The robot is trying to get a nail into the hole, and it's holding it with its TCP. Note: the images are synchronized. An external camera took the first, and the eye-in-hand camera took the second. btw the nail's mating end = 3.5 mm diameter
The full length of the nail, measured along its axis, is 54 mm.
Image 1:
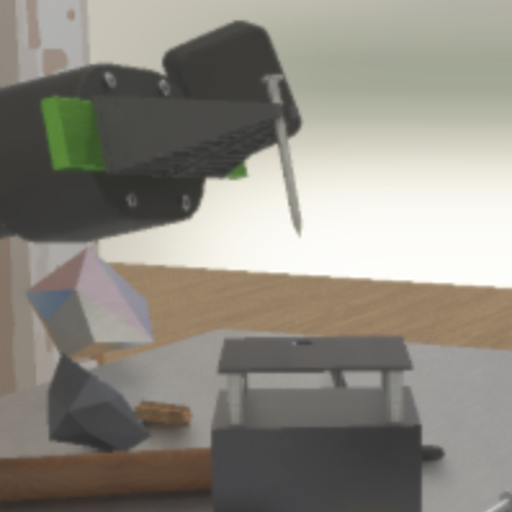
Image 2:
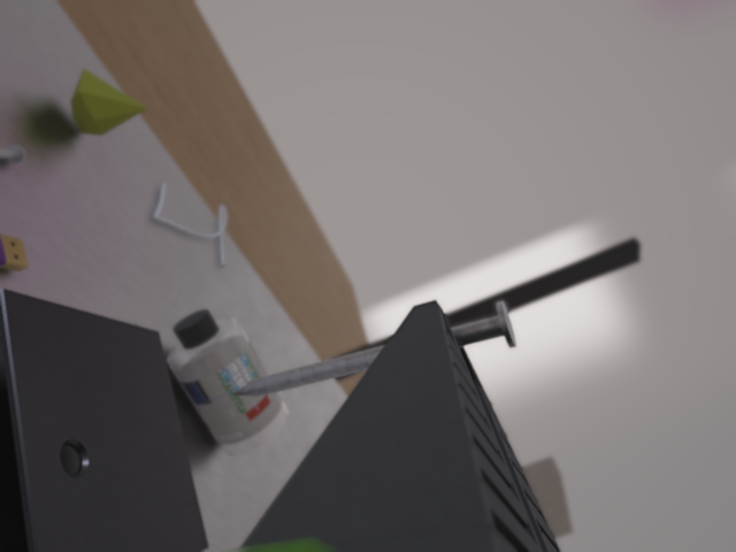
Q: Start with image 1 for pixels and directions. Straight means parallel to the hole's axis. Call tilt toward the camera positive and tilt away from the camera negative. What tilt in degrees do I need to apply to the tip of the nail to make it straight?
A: -11°
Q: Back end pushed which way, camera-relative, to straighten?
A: Toward the camera.
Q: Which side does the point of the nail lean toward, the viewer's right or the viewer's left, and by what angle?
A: The viewer's right, 9°
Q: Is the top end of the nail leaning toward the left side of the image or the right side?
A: Left side
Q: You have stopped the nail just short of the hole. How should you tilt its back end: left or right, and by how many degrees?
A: Right, 9°
